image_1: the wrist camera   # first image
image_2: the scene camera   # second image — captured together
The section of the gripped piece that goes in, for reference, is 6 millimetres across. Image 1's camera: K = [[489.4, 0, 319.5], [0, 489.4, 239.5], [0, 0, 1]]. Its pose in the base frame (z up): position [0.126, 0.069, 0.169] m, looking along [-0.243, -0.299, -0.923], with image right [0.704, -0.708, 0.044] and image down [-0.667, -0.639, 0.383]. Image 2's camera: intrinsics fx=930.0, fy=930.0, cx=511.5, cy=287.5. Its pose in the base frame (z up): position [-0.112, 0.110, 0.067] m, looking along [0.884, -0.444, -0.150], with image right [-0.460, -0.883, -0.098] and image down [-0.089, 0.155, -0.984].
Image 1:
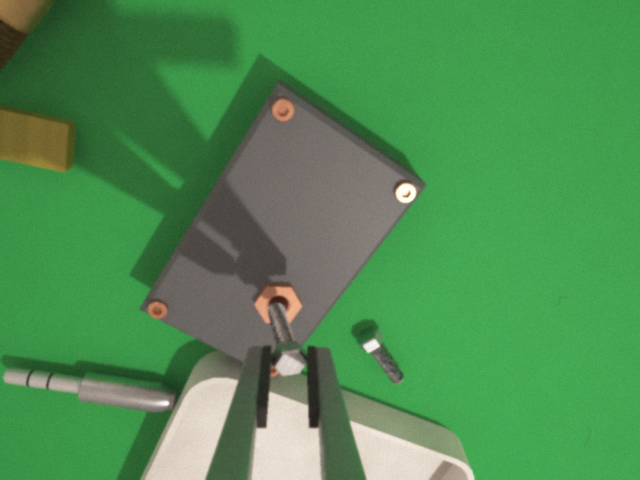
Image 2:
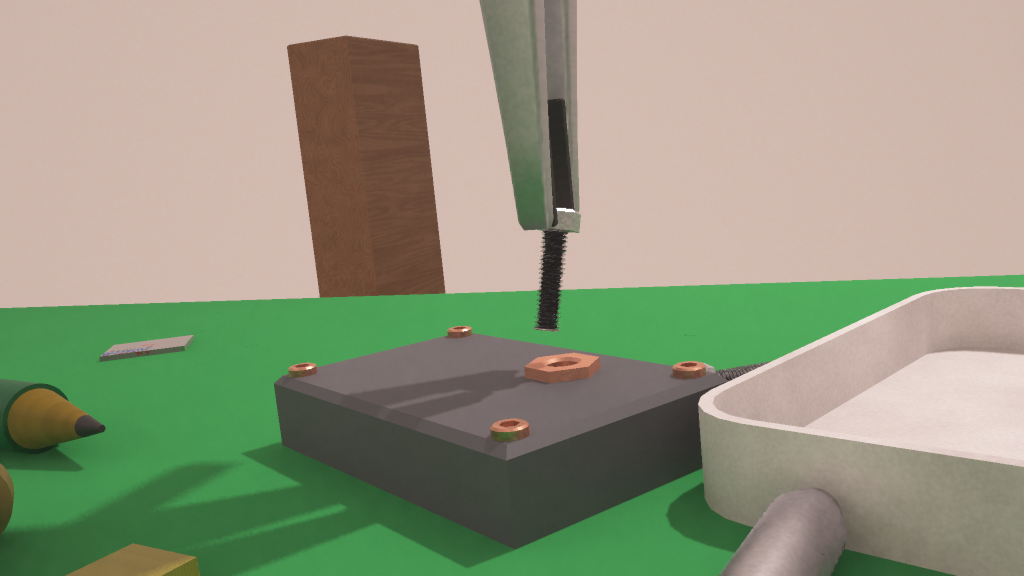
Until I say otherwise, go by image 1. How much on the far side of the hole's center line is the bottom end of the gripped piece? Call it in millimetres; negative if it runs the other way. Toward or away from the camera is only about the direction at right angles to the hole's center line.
-2.6

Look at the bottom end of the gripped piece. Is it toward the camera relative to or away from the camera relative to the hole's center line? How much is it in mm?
toward, 2.6 mm

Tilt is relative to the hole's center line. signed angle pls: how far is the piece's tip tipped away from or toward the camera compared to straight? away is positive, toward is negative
-6°

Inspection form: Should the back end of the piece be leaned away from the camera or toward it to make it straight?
The back end should be leaned 6° toward the camera.

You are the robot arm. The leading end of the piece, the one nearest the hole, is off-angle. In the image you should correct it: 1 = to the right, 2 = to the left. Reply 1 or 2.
1

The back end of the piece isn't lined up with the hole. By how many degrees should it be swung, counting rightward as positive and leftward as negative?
-12°
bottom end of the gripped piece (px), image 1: (275, 309)
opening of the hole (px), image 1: (278, 305)
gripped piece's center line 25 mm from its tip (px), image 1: (290, 361)
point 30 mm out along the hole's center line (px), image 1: (274, 357)
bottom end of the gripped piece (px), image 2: (546, 330)
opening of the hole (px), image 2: (562, 361)
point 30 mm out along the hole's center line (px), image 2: (549, 223)
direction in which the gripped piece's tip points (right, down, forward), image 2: [-0.09, 1.00, 0.00]
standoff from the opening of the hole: 7.2 mm
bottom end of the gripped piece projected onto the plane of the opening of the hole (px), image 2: (549, 362)
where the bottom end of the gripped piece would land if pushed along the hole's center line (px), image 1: (276, 298)

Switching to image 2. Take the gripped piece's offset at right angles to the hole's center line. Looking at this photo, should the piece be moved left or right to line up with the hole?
It should be moved right.

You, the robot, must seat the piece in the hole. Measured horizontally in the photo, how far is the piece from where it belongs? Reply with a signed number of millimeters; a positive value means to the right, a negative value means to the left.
-2.7 mm
